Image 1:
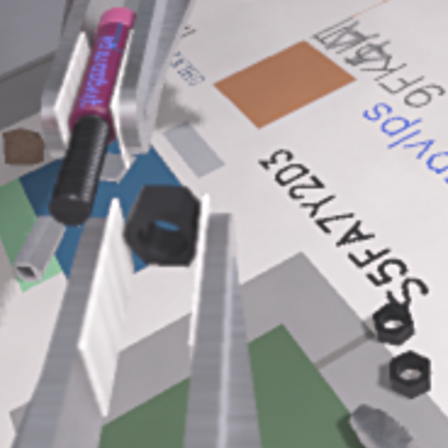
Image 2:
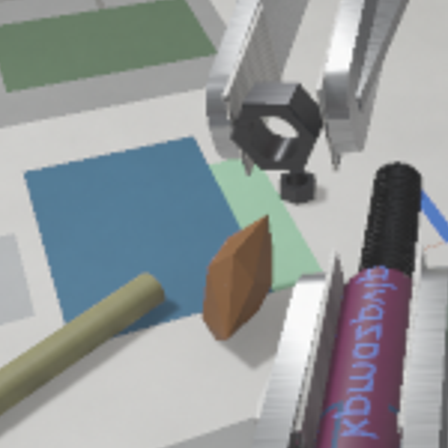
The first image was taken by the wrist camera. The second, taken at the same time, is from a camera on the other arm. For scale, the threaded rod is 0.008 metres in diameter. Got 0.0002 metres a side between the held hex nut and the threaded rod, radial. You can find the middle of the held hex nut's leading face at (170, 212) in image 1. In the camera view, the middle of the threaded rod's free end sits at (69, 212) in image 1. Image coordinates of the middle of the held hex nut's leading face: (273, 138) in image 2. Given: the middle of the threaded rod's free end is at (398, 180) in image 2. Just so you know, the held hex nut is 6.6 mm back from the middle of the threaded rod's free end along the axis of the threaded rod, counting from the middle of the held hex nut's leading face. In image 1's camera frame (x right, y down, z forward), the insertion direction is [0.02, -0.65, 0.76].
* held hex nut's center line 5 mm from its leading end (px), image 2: (282, 121)

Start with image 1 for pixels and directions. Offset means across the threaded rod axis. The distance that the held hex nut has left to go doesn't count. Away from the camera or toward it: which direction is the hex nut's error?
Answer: Toward the camera.
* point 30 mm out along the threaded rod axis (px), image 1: (32, 342)
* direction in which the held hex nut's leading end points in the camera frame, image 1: [0.13, -0.66, 0.74]
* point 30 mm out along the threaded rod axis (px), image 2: (412, 80)

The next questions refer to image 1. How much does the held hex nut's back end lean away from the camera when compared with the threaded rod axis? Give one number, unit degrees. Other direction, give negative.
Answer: 2.6

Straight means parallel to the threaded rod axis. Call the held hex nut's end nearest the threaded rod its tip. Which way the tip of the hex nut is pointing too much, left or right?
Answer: It points too much to the right.

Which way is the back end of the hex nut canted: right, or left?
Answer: It's canted left.
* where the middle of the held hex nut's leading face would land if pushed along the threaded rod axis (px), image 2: (265, 163)
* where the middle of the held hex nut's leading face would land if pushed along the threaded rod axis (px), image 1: (174, 187)
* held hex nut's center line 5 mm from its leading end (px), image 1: (164, 232)

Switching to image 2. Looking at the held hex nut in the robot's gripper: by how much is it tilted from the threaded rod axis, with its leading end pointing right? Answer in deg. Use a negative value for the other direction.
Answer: -6.2

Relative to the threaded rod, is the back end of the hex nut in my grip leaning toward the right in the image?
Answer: Yes
